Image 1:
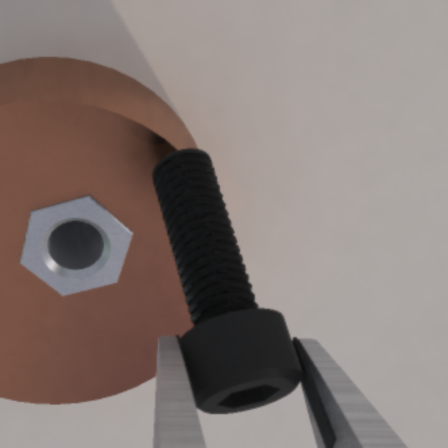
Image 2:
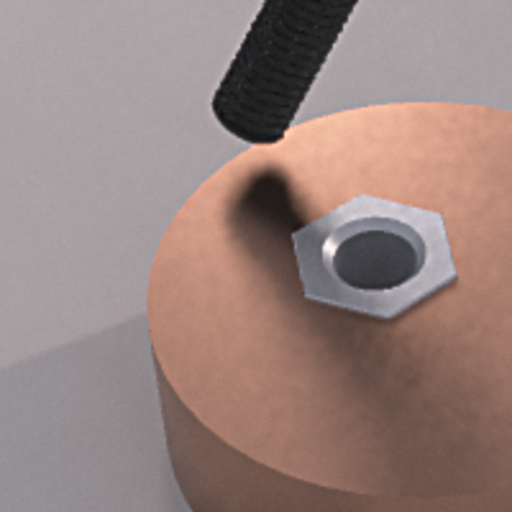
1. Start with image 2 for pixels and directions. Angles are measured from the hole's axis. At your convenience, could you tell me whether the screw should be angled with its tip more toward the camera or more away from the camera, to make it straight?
Away

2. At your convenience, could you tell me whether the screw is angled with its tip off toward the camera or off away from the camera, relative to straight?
Toward

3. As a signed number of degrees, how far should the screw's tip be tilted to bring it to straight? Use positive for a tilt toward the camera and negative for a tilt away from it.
-5°

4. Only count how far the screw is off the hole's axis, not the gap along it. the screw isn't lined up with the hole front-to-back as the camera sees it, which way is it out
back, away from the camera

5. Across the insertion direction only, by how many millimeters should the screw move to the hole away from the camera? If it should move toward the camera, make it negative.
-32.4 mm

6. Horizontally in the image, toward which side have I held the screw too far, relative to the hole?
The left.

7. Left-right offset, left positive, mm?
22.3 mm

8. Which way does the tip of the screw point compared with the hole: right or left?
Left
